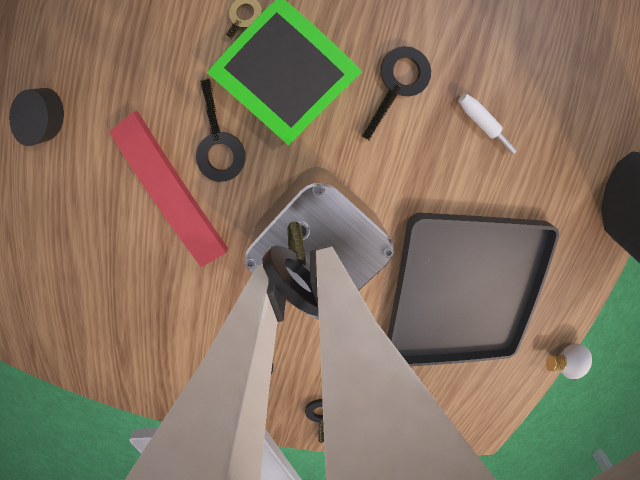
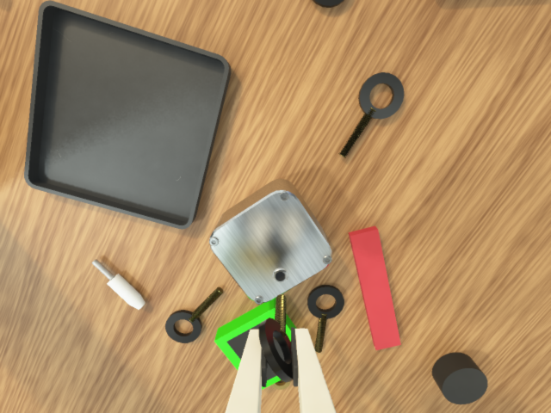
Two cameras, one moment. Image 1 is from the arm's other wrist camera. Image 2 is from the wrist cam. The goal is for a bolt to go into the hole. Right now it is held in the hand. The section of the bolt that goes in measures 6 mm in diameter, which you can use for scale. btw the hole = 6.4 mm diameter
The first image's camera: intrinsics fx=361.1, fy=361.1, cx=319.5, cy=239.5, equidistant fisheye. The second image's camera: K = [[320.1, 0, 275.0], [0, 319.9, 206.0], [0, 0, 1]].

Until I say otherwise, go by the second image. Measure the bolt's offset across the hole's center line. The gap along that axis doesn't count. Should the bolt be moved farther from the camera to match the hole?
No
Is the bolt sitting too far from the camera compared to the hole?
Yes
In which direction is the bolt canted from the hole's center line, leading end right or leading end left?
Right
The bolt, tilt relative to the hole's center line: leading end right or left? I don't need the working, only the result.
Right
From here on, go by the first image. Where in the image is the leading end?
[294, 227]
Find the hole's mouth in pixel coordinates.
[299, 231]
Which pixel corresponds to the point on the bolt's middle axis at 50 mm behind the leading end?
[299, 292]
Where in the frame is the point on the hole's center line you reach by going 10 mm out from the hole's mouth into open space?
[299, 240]
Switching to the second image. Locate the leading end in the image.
[281, 298]
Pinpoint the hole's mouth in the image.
[280, 276]
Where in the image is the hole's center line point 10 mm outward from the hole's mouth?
[280, 285]
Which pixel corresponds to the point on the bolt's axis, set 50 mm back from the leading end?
[278, 360]
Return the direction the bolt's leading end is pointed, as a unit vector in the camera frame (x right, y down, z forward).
[0.04, -0.24, 0.97]
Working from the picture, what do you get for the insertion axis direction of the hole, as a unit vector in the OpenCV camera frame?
[0.00, -0.27, 0.96]
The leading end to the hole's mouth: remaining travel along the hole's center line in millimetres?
12 mm
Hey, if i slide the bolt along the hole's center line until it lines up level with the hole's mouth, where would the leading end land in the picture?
[280, 287]
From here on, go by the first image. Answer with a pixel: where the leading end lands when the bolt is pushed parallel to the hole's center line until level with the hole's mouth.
[295, 217]
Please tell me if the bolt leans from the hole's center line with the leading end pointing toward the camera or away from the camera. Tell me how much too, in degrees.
Toward, 1°
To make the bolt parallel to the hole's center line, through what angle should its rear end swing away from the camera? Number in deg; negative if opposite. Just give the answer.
-1
